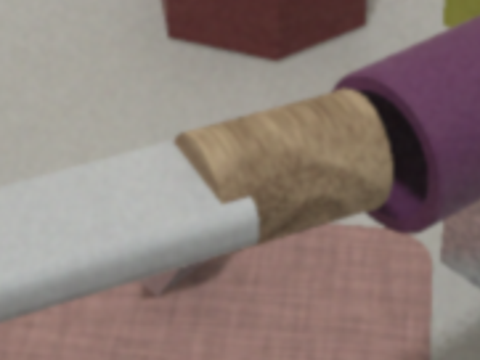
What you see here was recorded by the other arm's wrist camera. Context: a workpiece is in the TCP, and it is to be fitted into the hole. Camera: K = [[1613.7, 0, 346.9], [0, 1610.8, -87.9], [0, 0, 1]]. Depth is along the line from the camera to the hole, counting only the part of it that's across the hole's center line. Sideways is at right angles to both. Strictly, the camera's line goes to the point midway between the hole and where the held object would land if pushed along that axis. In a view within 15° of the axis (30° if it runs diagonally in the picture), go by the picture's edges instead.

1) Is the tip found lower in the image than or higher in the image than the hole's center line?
higher
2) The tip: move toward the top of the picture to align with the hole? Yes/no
no
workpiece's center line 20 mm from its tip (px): (186, 198)
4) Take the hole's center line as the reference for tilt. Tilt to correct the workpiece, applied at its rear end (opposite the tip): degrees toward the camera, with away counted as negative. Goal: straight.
10.3°
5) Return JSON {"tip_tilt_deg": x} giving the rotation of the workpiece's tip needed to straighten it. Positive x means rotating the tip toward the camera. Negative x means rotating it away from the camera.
{"tip_tilt_deg": -10.3}
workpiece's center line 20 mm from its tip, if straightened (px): (211, 221)
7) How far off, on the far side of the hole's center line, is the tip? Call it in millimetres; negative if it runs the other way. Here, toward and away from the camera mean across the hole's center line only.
-1.9
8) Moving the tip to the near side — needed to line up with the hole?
no
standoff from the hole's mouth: 3.0 mm
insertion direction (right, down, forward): [0.74, -0.27, 0.62]
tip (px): (363, 147)
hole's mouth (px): (380, 154)
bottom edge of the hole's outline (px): (410, 217)
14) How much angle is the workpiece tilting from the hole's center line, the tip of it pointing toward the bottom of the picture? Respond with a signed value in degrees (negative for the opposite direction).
8.8
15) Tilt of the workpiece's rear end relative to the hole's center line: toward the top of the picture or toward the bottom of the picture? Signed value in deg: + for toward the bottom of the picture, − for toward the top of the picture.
-8.8
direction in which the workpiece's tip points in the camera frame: [0.87, -0.19, 0.45]
